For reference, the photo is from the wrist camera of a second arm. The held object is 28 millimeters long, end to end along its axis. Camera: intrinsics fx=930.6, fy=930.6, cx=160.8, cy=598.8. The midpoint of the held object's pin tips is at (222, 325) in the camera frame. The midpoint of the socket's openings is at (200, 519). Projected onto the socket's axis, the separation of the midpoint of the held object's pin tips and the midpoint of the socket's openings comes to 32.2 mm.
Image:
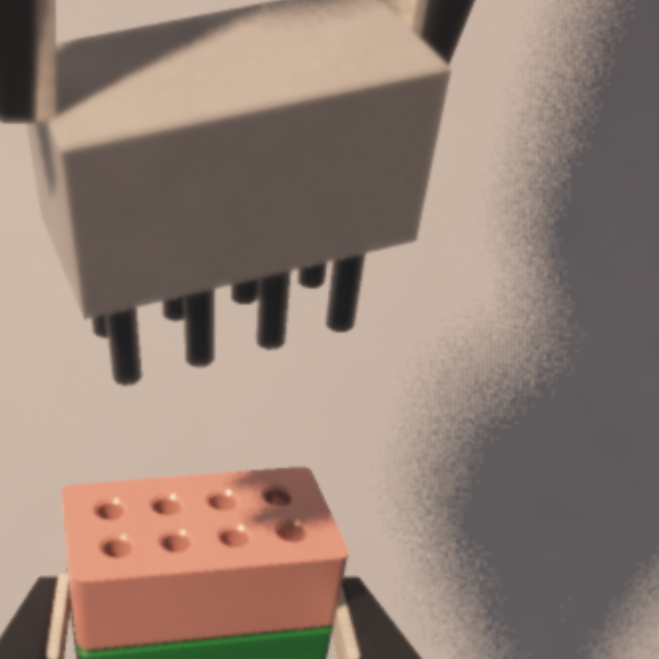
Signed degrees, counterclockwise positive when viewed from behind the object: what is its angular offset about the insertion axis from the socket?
+8
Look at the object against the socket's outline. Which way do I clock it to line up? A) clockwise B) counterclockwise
A
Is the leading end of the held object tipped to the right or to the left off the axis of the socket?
Right
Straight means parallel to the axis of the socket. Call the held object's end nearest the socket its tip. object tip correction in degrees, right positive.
-3
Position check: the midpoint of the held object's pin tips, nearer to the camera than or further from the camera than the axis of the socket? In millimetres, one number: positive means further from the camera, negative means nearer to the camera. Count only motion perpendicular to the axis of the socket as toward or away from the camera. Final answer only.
-7
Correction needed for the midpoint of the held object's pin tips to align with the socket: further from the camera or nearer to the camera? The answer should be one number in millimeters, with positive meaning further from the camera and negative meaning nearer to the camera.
7
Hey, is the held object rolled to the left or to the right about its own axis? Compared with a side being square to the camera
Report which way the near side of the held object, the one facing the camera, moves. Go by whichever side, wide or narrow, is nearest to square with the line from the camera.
Right
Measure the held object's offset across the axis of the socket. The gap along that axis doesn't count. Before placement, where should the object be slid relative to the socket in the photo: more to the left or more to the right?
It should be slid more to the left.
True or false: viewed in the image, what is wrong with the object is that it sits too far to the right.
True
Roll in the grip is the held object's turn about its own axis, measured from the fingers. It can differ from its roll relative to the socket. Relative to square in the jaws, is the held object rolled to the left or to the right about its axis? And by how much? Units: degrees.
Left, 8°
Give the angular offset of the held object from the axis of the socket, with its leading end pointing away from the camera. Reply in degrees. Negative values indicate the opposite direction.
12
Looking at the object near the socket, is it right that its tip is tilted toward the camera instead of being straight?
No
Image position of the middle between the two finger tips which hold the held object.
(223, 120)
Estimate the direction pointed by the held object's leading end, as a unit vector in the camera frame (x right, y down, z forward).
[0.04, 0.57, 0.82]
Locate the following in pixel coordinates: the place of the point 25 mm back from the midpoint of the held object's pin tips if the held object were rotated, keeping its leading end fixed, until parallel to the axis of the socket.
(240, 69)
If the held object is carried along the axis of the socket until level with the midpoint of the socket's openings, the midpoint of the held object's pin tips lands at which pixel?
(207, 551)
